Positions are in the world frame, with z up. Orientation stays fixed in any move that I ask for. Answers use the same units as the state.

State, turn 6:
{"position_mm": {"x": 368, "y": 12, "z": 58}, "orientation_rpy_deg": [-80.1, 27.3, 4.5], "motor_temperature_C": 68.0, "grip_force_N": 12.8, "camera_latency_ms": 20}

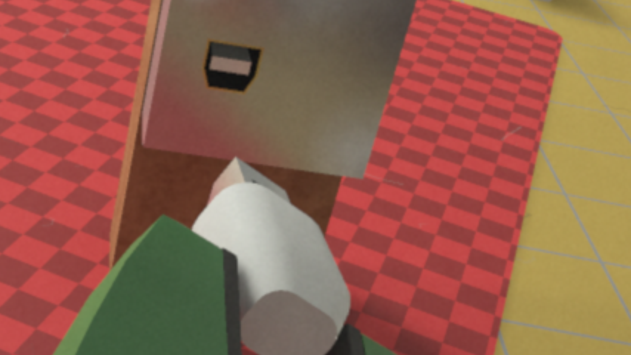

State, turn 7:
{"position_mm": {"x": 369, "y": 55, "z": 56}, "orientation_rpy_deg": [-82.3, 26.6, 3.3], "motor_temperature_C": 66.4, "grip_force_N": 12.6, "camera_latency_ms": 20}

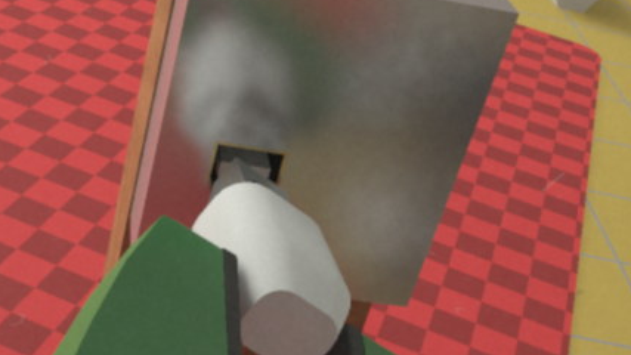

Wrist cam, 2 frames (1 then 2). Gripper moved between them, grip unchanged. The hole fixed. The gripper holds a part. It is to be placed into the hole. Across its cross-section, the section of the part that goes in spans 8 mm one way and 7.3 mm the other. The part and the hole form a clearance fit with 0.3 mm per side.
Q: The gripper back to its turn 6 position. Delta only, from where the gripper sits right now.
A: {"x": -1, "y": -43, "z": 2}
